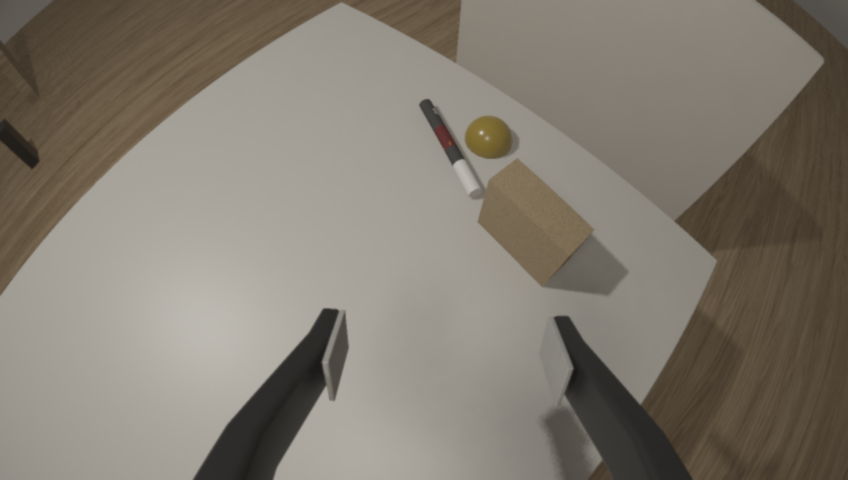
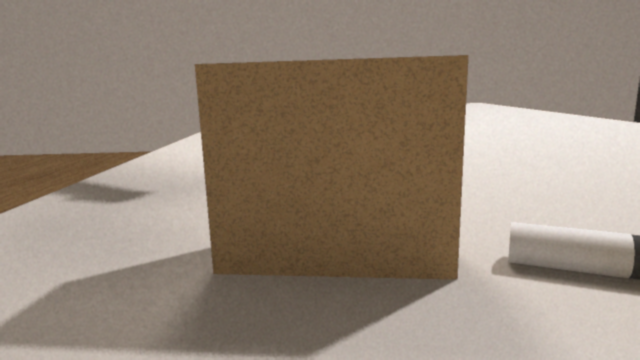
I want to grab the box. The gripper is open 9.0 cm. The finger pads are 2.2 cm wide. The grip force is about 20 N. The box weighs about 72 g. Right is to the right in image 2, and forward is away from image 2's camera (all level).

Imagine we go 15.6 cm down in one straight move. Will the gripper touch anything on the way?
No
